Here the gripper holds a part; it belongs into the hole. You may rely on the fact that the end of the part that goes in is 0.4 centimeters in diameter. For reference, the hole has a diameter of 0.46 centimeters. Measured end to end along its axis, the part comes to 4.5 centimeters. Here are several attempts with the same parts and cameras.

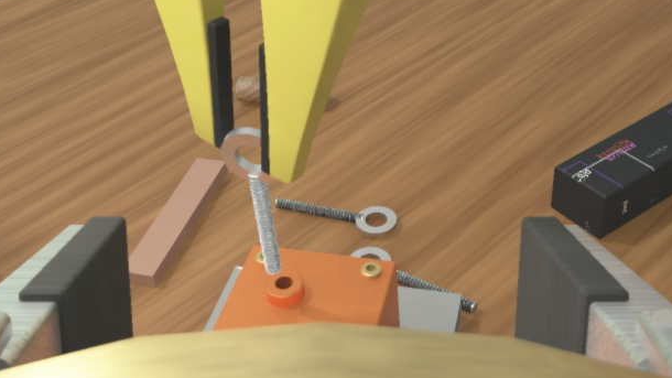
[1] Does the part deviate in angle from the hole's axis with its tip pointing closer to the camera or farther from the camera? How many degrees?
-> Farther, 5°
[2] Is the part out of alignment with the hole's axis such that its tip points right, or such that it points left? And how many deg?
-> 0°
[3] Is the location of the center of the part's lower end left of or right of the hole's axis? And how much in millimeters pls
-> Left, 1.9 mm
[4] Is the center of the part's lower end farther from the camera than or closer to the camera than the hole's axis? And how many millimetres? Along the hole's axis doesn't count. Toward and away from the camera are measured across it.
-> Closer, 3.1 mm
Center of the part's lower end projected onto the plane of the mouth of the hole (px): [278, 292]
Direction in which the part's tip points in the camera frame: [0.08, 0.71, 0.70]

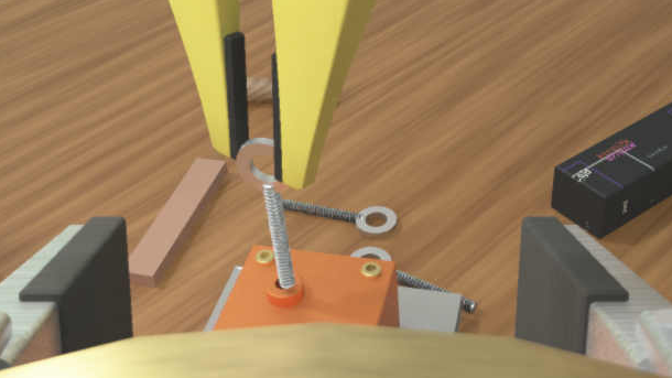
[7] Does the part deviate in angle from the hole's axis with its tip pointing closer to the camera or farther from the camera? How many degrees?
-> 0°
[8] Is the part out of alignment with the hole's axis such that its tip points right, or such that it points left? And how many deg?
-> 0°
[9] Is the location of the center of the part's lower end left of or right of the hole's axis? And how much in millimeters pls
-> Right, 0.9 mm
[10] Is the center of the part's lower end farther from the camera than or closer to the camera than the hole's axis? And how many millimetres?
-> Closer, 2.0 mm
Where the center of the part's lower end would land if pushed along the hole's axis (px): [288, 287]
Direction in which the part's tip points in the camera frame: [0.10, 0.77, 0.63]

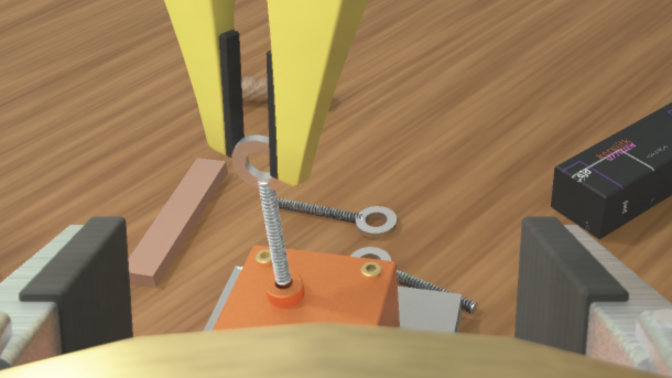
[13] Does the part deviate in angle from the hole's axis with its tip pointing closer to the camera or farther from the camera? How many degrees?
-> 0°
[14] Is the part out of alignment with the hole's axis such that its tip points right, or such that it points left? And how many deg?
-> 0°
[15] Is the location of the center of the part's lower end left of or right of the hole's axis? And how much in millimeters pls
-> 0.0 mm
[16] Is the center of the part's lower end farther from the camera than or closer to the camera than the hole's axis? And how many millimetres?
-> 0.0 mm
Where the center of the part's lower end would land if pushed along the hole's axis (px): [283, 282]
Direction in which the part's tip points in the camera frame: [0.10, 0.77, 0.63]

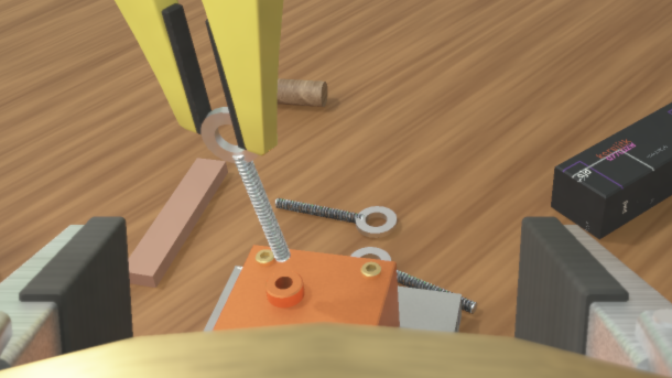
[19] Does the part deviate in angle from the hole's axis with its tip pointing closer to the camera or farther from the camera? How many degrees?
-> Closer, 2°
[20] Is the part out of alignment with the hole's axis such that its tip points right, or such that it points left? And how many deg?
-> Right, 10°
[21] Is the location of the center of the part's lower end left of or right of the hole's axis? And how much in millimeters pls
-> Right, 1.0 mm
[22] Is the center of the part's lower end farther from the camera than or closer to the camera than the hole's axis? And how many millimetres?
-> Closer, 1.9 mm
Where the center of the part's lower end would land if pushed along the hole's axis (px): [288, 287]
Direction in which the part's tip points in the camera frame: [0.26, 0.75, 0.60]

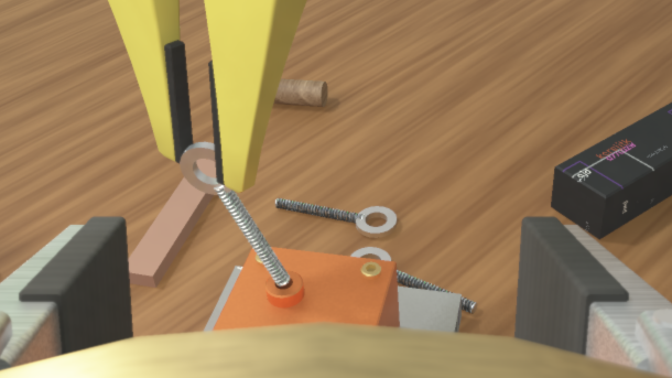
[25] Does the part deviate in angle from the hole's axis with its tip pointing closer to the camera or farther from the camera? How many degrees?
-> Closer, 8°
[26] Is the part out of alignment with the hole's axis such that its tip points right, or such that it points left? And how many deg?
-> Right, 19°
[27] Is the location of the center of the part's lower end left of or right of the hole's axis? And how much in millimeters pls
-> Right, 0.1 mm
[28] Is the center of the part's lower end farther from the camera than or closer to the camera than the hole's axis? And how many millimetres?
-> Closer, 0.2 mm
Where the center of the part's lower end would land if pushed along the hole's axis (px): [284, 283]
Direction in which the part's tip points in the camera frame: [0.43, 0.75, 0.51]
